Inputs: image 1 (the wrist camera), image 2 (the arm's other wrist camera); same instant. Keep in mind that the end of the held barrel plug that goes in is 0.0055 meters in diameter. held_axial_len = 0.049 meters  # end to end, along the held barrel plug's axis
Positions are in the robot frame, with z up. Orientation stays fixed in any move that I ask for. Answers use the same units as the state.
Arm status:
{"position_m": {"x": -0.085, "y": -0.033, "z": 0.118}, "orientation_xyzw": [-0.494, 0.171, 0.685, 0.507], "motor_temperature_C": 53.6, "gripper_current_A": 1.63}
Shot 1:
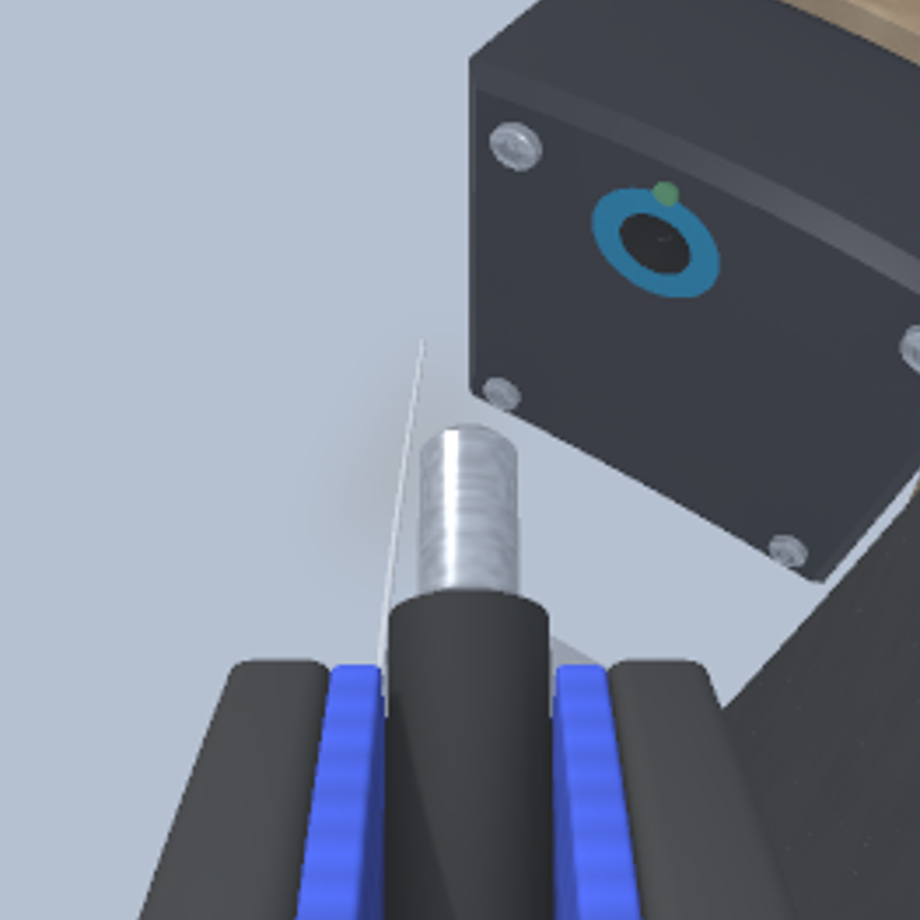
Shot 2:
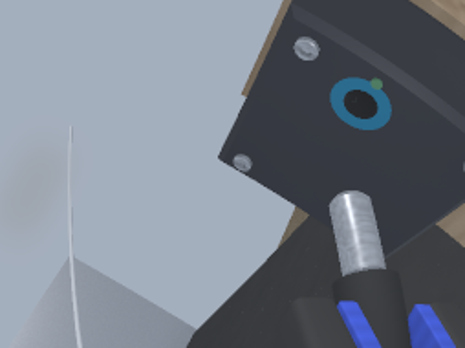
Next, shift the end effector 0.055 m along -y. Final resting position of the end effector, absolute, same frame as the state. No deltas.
{"x": -0.085, "y": -0.088, "z": 0.118}
